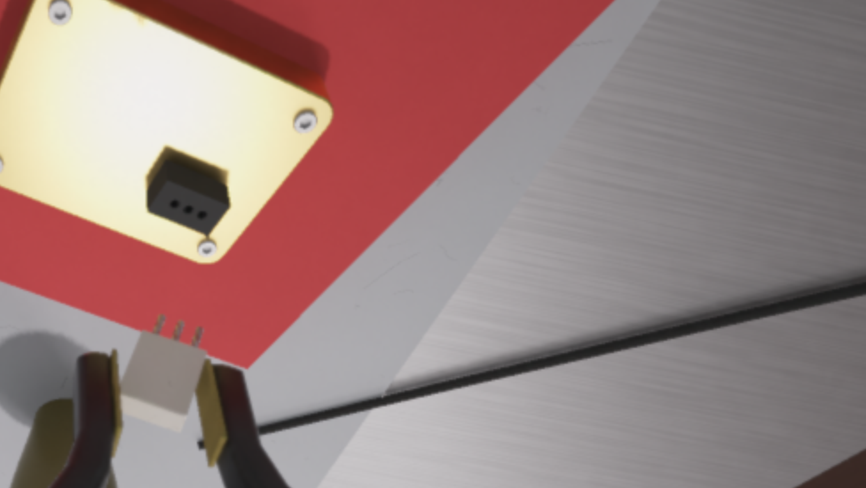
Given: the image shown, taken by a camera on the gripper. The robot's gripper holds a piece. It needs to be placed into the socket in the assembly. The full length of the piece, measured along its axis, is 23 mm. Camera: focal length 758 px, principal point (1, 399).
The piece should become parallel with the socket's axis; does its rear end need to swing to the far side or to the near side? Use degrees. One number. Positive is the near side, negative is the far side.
-8

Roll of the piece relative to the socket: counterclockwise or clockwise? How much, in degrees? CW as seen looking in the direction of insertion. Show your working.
Across its tip, its midline runs from (158, 316) to (203, 330)
Matched to the socket, that would run from (161, 311) to (200, 335)
So it's rolled about 17° counterclockwise
Answer: 17° counterclockwise

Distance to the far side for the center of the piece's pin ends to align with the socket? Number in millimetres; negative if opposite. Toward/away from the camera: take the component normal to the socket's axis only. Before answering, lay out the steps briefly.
Tip at (180, 323), socket at (188, 209)
Gap along the axis ≈ 45.4 mm
Pushed straight in, it lands at (169, 176)
Its miss has a component of 35.7 px to the near side
Scale that way ≈ 3.8 px/mm
Offset = 35.7 / 3.8 = 9.4 mm
Answer: 9.4

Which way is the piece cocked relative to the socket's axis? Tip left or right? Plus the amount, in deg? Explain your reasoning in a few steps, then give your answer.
Tip at (180, 323)
20 mm back along its center line: (153, 398)
If it were straight, that would be at (187, 409)
The difference has a component of 32.9 px left
At about 6.31 px/mm, that's 32.9 / 6.31 = 5.2 mm
Its rear end leans asin(5.2 / 20) = 15° that way, so its tip points right
Answer: 15° right

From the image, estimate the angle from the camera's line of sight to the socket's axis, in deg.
37

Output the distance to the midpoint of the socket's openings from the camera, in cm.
18.1 cm

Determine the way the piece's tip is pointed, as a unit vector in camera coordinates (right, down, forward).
[0.37, -0.67, 0.64]

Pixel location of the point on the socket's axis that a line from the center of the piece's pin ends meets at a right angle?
(203, 357)
